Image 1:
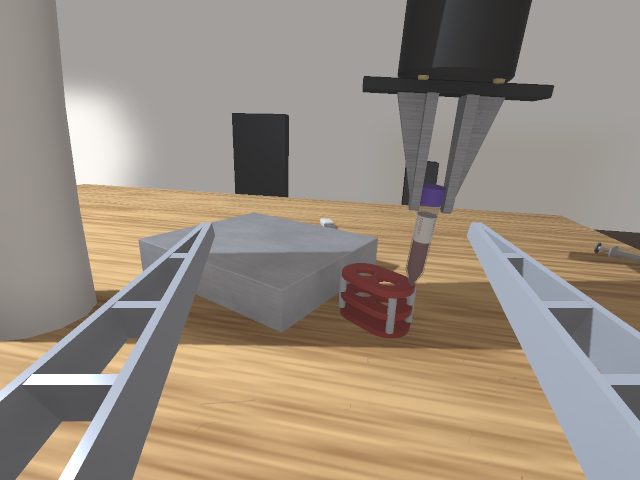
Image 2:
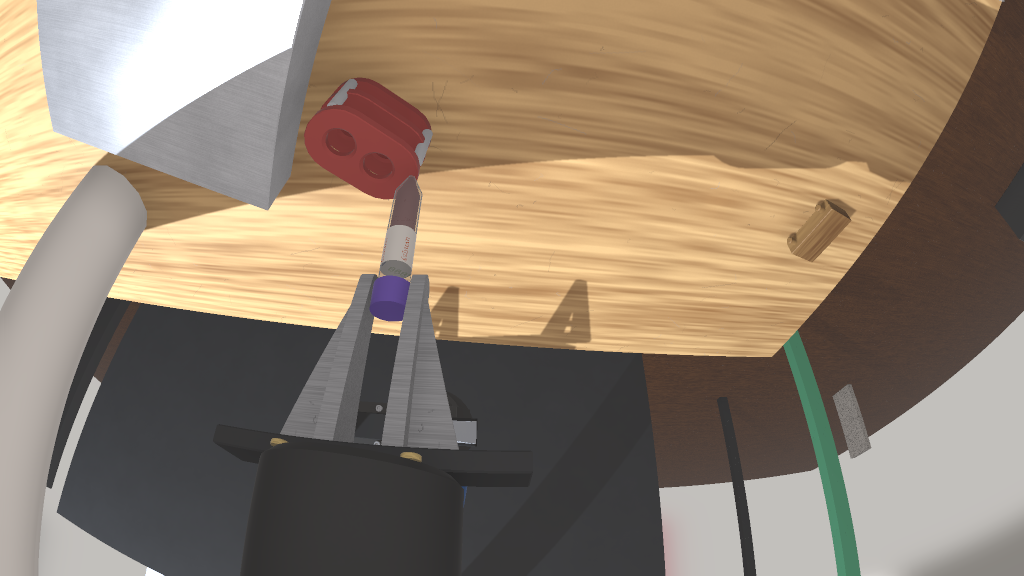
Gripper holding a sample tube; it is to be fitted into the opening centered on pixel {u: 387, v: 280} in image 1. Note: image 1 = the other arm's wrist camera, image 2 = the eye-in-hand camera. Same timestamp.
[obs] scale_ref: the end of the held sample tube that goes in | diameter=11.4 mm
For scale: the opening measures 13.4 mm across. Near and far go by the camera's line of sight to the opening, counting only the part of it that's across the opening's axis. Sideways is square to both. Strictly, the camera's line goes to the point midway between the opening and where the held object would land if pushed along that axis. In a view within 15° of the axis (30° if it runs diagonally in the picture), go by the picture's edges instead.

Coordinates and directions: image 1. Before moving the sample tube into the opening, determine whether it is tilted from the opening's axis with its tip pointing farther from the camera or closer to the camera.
farther
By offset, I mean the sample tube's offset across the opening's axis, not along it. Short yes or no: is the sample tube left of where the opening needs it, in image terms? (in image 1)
No
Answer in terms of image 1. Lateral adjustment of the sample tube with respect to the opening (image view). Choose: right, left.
Left
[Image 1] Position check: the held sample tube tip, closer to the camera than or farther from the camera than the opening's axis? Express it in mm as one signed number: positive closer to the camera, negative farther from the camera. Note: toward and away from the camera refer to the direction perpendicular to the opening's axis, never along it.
2.6
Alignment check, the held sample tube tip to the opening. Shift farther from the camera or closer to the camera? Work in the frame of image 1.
farther
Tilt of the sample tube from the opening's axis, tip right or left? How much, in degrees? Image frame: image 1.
left, 5 deg
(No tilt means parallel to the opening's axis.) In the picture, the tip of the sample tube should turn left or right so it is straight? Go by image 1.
right
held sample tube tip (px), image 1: (411, 284)
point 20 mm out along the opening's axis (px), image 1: (390, 252)
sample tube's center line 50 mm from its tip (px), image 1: (428, 211)
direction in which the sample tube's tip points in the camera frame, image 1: [-0.08, 0.91, 0.41]
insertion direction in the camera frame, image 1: [-0.03, 0.96, 0.29]
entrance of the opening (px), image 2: (376, 167)
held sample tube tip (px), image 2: (411, 177)
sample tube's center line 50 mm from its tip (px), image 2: (395, 274)
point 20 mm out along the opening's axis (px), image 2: (363, 196)
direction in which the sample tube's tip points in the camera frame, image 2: [-0.03, -0.83, 0.55]
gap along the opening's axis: 0.8 mm
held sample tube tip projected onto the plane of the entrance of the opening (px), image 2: (412, 176)
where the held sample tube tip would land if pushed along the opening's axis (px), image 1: (411, 285)
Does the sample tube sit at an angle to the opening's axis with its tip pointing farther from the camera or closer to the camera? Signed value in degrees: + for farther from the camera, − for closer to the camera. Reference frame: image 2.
-4
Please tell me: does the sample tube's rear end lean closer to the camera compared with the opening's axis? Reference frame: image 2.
no
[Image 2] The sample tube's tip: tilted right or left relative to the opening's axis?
left
